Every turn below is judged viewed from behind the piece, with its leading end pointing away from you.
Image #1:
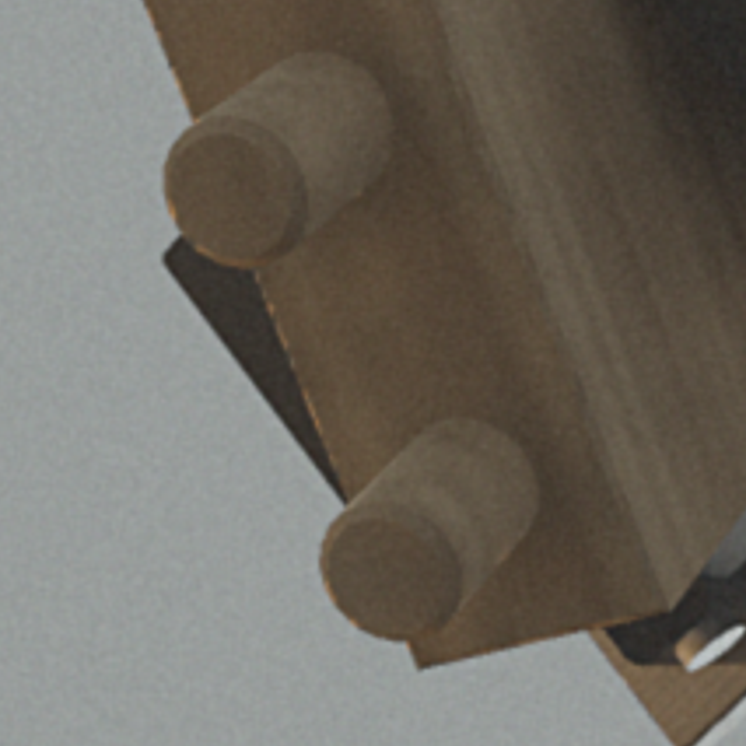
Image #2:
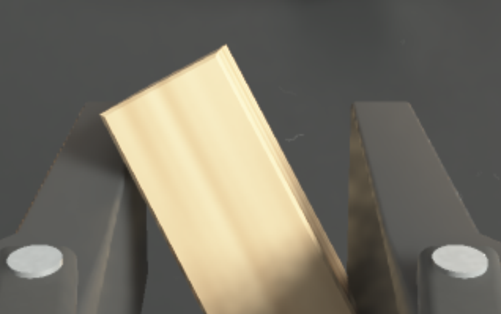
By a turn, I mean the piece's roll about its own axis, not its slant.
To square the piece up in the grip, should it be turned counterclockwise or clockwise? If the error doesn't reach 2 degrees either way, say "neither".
clockwise
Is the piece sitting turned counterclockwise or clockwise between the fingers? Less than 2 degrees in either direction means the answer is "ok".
counterclockwise
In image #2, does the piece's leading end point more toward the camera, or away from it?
away
